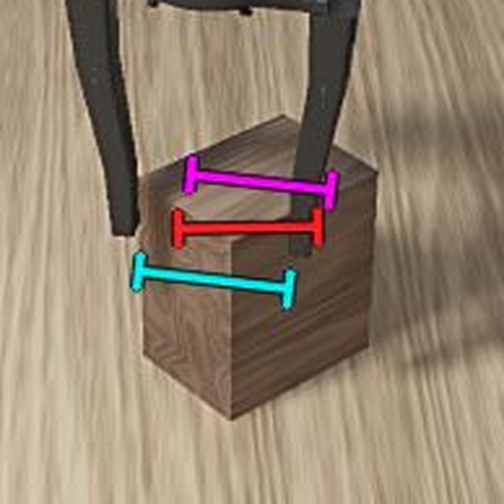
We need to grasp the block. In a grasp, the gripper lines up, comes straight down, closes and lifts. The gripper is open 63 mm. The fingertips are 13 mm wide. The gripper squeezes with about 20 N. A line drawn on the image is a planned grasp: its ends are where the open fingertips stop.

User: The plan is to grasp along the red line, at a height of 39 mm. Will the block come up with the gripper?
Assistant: No.
